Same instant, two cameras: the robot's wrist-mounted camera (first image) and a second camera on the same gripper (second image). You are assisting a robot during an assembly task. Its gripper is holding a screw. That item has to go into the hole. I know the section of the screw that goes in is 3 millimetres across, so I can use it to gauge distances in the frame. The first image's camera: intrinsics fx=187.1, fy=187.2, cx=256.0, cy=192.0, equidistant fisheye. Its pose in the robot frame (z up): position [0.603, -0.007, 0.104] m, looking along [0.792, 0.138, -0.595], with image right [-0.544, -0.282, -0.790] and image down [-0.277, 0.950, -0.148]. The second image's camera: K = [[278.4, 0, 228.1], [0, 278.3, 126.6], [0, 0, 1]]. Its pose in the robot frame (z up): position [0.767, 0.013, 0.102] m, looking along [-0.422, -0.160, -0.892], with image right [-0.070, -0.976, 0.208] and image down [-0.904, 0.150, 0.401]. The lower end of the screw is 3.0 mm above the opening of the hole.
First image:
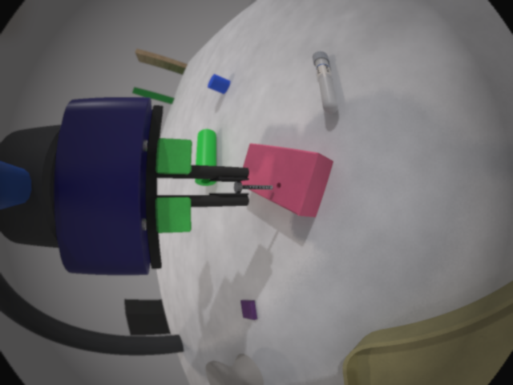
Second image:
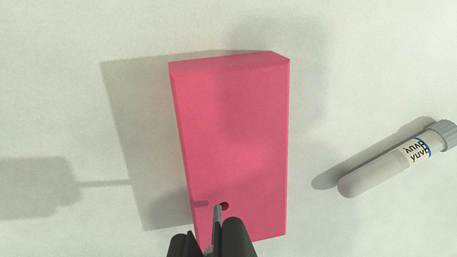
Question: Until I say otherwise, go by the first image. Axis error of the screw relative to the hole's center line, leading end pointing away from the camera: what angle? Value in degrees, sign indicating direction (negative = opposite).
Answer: -8

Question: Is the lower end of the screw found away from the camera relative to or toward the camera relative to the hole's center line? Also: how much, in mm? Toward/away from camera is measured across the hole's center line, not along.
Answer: Away, 3 mm

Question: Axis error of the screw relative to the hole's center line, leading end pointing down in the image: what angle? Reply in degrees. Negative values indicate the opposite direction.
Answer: -10

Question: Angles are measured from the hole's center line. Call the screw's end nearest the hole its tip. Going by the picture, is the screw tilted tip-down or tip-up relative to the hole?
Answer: tip-up

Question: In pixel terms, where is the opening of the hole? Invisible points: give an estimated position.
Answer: [278, 185]

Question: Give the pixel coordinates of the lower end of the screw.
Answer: [271, 187]

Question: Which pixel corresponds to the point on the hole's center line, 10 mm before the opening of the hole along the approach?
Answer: [267, 182]

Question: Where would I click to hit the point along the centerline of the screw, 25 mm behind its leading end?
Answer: [236, 187]

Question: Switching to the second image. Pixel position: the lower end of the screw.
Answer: [217, 207]

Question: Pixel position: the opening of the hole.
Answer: [223, 206]

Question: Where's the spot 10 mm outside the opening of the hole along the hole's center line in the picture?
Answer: [229, 225]

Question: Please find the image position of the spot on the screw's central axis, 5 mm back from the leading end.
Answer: [217, 215]

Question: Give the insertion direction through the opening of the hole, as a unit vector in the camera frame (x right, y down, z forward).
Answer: [-0.21, -0.40, 0.89]

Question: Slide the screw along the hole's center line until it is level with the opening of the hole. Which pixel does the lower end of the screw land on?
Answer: [216, 202]

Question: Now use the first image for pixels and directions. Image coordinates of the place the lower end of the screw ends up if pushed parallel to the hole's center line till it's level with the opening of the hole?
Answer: [275, 188]
